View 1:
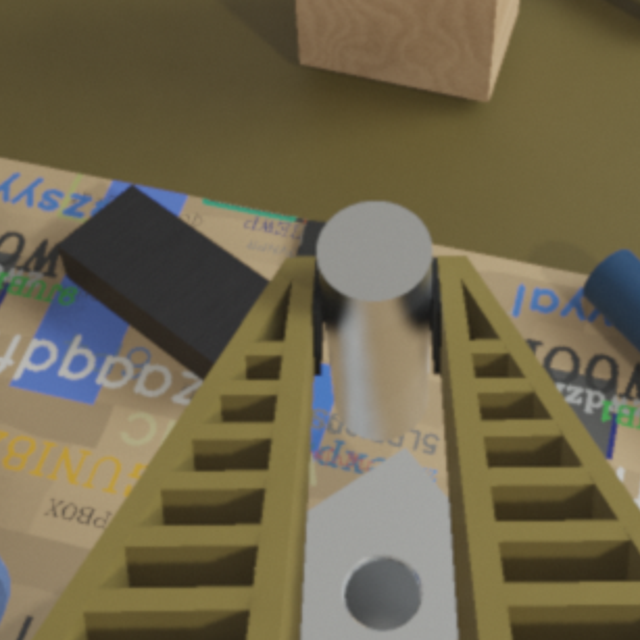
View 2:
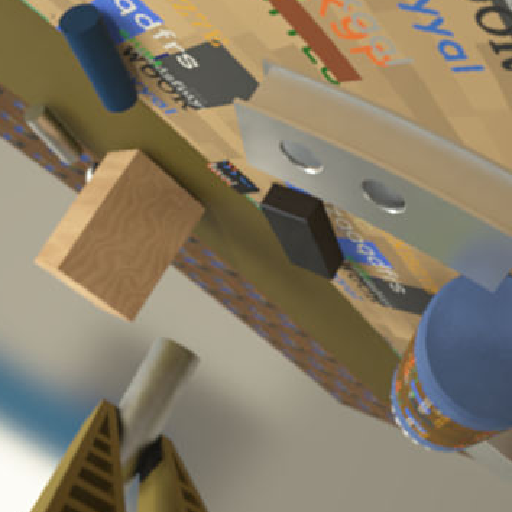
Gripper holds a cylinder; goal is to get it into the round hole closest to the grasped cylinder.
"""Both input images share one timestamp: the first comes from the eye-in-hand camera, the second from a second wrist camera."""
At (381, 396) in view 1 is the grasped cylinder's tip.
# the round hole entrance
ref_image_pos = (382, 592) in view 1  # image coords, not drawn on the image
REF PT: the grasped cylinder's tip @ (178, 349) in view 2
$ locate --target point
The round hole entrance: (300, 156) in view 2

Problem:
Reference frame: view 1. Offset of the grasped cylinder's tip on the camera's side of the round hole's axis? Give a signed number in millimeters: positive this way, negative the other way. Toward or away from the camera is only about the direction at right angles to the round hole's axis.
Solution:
0.1
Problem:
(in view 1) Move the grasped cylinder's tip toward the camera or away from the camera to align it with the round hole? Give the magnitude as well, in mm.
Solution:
0.1 mm away
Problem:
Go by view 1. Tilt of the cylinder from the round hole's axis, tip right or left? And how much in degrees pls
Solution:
1° right
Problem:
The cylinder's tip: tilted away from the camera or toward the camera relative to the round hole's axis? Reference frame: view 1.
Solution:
away
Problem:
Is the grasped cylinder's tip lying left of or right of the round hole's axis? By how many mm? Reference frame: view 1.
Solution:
0.1 mm left
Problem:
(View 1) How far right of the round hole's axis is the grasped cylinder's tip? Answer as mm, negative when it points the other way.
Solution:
-0.1
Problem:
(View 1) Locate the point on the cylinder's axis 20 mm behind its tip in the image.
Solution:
(378, 341)
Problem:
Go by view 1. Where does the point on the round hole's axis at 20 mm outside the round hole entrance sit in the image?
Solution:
(382, 549)
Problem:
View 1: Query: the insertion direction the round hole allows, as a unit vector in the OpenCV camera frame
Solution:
[-0.01, 0.64, 0.77]
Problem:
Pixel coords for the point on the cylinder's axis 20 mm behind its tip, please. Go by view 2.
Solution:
(147, 405)
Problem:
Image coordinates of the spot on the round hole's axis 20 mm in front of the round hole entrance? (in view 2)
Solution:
(271, 202)
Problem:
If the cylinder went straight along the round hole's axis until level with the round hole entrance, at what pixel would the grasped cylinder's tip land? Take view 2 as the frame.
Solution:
(300, 156)
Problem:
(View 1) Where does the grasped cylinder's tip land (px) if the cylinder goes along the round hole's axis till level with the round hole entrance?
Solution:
(381, 592)
